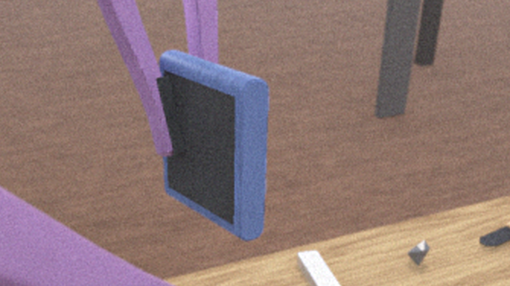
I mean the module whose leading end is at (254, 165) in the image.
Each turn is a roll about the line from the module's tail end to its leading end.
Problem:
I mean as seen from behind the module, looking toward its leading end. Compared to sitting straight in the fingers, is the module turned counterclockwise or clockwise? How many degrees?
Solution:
4 deg counterclockwise

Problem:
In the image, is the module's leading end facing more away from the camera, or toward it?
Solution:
toward

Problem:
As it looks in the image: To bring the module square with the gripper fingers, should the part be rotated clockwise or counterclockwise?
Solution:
counterclockwise
